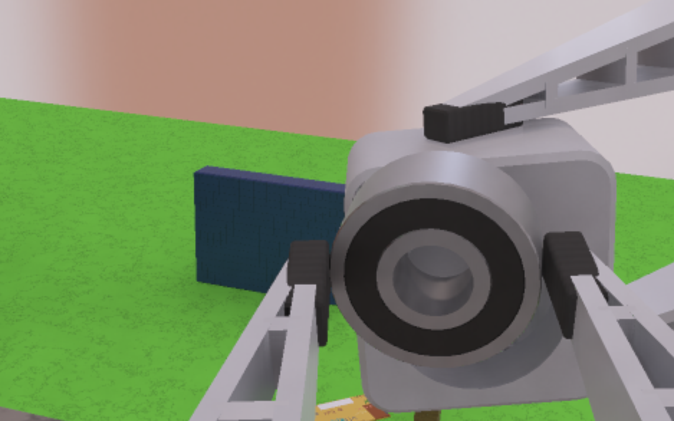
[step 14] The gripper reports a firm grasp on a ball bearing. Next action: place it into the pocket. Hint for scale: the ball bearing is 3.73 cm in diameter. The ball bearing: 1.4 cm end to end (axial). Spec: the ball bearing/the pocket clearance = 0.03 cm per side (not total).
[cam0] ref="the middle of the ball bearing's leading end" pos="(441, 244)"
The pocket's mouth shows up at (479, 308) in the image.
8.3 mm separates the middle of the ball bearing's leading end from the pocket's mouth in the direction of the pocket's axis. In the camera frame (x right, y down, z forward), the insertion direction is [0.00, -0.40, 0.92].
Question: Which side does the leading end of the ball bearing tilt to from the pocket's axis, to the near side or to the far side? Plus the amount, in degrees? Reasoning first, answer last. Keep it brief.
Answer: Leading end at (441, 244)
10 mm back along its center line: (435, 270)
If it were straight, that would be at (445, 263)
The difference has a component of 3.9 px to the far side
At about 5.22 px/mm, that's 3.9 / 5.22 = 0.7 mm
Its back end leans asin(0.7 / 10) = 4° that way, so its leading end points to the near side
Final answer: Near side, 4°

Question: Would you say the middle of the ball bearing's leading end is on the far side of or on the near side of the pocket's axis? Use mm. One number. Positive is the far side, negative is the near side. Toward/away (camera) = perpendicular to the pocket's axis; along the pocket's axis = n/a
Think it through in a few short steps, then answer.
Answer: Leading end at (441, 244), pocket at (479, 308)
Gap along the axis ≈ 8.3 mm
Pushed straight in, it lands at (438, 230)
Its miss has a component of 86.5 px to the near side
Scale that way ≈ 4.59 px/mm
Offset = 86.5 / 4.59 = 18.8 mm
Final answer: -18.8

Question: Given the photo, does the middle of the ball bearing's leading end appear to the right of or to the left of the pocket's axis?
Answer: Left

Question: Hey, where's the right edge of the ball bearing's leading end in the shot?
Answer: (540, 226)

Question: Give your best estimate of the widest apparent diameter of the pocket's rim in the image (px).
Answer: 186 px

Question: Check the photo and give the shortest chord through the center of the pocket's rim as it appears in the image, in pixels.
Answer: 166 px

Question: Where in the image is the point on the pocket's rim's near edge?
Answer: (456, 224)

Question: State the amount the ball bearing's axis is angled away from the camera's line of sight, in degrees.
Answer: 28°
